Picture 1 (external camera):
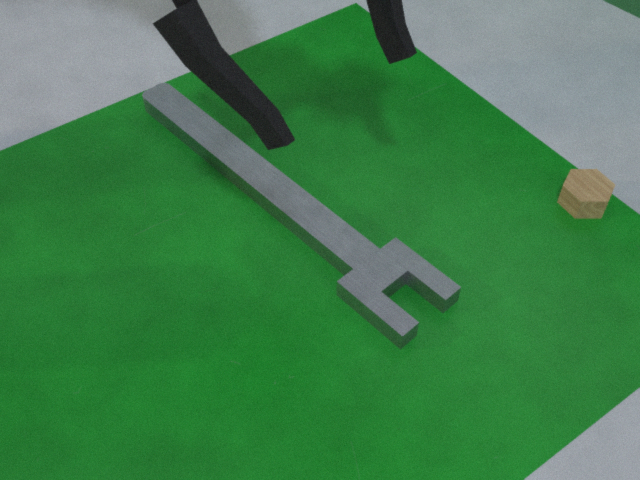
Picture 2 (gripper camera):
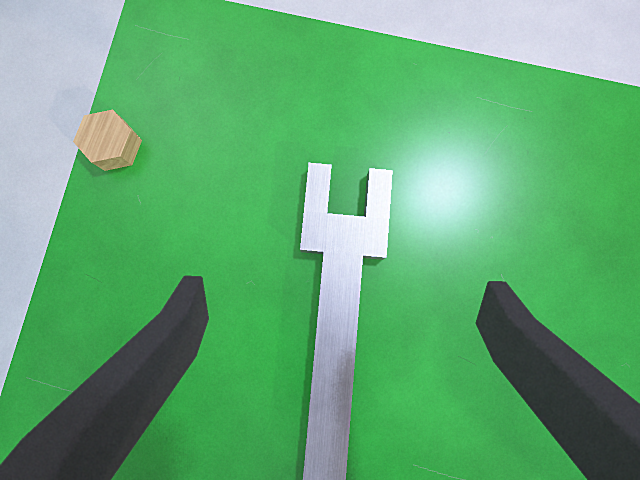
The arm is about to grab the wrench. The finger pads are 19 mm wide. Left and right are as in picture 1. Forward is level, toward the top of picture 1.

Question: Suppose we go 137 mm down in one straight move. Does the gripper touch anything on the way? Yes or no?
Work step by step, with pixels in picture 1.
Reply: Path of the gripper's tip: (345, 99) to (339, 261)
Height above the table: 119 mm to -18 mm
After 113 mm, a finger hits the table at (282, 279).
Answer: Yes
